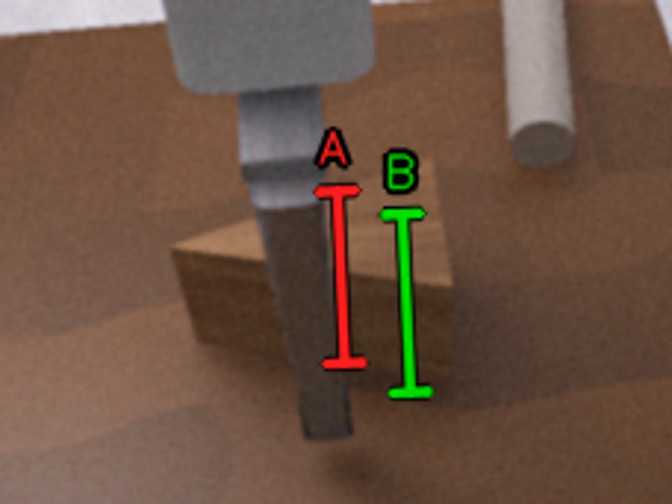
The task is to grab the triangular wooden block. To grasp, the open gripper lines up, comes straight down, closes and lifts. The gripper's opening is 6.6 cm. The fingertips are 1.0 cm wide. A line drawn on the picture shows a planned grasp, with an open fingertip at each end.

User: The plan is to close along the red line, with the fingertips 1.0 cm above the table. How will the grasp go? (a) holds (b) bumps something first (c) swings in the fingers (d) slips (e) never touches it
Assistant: a
